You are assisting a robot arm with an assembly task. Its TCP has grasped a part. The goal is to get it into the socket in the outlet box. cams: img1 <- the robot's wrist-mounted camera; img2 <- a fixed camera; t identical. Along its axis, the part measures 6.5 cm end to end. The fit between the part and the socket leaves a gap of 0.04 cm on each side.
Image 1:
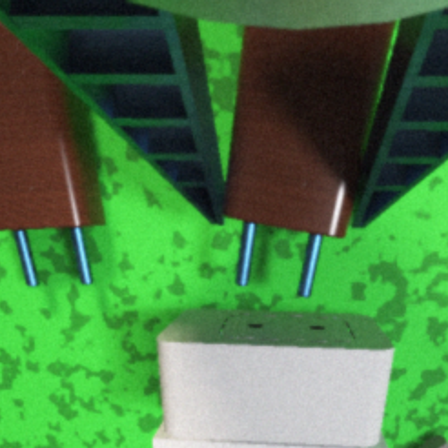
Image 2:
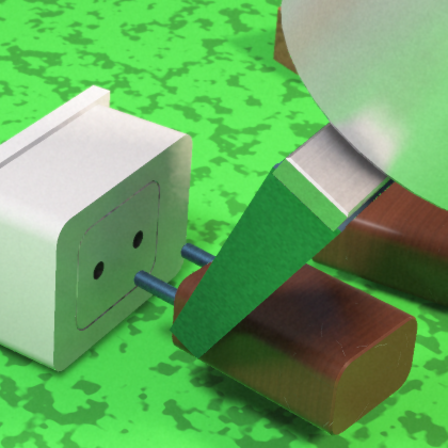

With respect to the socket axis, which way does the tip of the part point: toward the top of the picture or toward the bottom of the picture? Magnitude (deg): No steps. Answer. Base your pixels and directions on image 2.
up, 5°
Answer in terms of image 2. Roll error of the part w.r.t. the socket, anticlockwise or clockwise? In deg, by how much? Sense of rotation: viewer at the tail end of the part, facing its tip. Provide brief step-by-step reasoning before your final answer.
Across its tip, its midline runs from (161, 269) to (162, 256)
Matched to the socket, that would run from (161, 269) to (162, 256)
So it's rolled about 0°
Answer: 0°
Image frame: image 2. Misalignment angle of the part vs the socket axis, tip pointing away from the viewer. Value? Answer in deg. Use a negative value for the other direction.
6
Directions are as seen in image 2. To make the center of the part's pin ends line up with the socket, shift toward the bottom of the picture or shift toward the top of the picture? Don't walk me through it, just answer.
down
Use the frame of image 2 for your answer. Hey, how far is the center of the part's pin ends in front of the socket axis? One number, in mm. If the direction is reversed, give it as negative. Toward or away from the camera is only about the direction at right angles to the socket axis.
-4.2
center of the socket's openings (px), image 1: (286, 326)
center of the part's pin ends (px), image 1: (272, 290)
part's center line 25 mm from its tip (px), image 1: (288, 197)
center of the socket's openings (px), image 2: (118, 254)
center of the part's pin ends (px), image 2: (161, 263)
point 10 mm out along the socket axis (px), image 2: (150, 267)
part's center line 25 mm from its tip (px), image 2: (238, 303)
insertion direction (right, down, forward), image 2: [-0.77, -0.26, 0.59]
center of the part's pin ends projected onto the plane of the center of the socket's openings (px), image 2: (128, 249)
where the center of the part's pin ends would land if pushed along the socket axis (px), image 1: (271, 325)
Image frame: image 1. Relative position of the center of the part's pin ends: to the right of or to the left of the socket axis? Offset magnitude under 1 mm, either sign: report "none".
left
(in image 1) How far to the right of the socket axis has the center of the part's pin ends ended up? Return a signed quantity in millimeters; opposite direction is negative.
-4.7
